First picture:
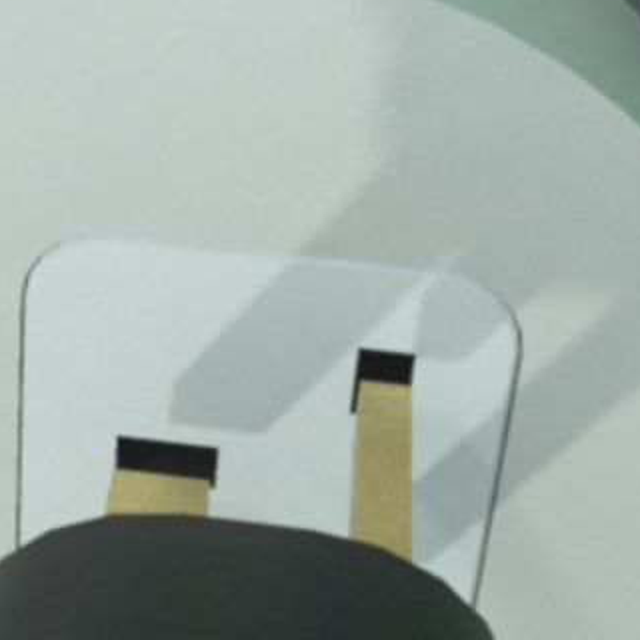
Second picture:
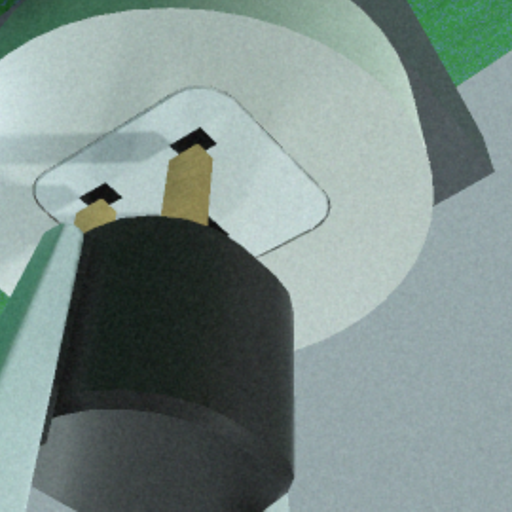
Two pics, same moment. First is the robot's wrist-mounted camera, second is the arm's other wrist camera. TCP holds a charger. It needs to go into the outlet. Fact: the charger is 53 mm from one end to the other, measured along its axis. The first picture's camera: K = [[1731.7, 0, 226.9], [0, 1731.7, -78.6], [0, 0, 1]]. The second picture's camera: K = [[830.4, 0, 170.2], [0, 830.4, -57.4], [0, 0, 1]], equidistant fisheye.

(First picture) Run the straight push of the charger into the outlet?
Yes. It's lined up and straight, so push it straight in.
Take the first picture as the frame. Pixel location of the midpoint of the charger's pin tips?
(251, 500)
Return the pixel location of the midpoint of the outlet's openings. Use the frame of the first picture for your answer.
(255, 472)
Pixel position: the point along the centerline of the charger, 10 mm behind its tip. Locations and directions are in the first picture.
(241, 595)
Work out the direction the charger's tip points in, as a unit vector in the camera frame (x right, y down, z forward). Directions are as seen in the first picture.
[0.09, -0.44, 0.90]
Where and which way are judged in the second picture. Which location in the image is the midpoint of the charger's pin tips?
(177, 216)
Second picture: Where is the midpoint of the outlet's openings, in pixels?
(179, 203)
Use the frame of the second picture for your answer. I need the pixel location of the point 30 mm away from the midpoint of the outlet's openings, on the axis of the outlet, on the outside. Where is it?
(162, 333)
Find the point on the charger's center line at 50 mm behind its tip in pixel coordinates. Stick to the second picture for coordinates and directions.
(145, 461)
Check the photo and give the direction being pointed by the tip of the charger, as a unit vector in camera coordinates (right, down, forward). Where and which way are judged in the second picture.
[0.09, -0.44, 0.89]
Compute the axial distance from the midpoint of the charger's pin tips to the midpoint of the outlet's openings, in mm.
3.3 mm
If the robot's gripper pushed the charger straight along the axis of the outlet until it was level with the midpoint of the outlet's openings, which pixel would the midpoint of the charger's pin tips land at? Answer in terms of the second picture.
(179, 204)
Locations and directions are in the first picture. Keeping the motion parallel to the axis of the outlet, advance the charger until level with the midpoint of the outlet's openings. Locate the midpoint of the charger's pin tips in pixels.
(255, 471)
